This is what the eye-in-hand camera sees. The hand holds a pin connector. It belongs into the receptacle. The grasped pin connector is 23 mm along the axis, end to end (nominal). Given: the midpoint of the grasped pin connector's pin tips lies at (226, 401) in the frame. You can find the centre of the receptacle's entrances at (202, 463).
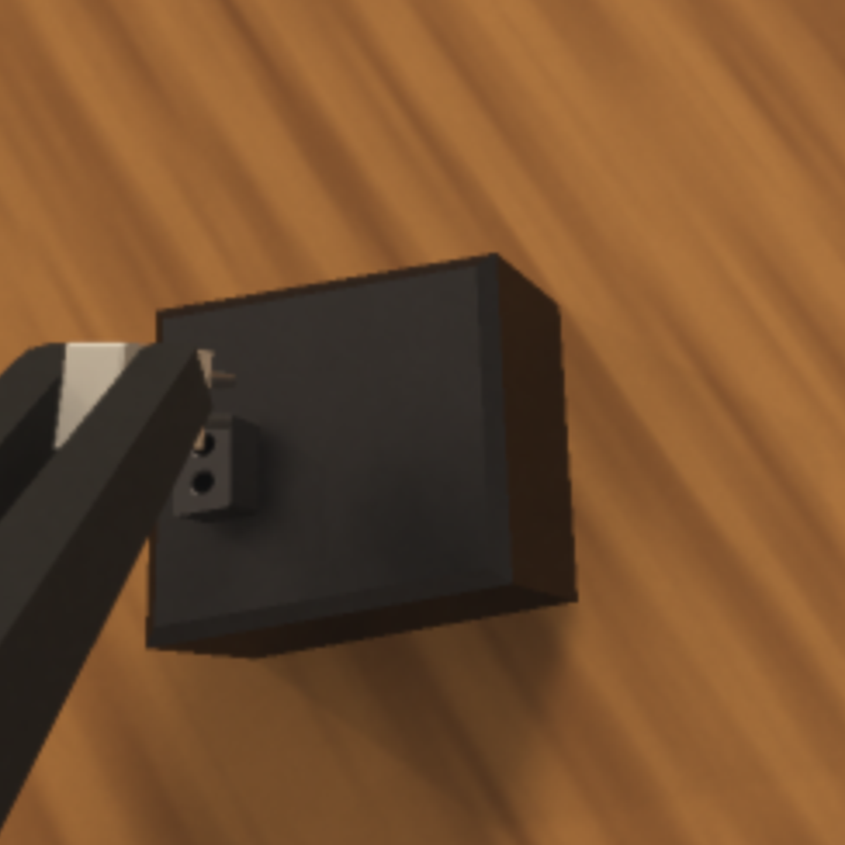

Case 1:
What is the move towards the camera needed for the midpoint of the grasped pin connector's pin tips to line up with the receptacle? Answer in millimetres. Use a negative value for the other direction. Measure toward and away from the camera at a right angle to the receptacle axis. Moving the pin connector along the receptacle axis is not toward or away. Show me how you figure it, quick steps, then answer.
Tip at (226, 401), receptacle at (202, 463)
Gap along the axis ≈ 11.0 mm
Pushed straight in, it lands at (281, 423)
Its miss has a component of 53.7 px towards the camera
Scale that way ≈ 9.89 px/mm
Offset = 53.7 / 9.89 = 5.4 mm
Answer: -5.4

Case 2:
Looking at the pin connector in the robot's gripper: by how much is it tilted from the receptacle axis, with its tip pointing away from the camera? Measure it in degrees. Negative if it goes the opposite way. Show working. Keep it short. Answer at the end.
If it were straight, the pin connector would be seen about 29° from end-on
It's seen about 25° from end-on
Its rear end leans 29 - 25 = 4° towards the camera, so its tip points away from the camera
Answer: 4
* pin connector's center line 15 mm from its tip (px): (139, 397)
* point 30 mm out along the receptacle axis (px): (14, 404)
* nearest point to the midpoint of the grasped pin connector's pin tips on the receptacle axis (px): (141, 444)
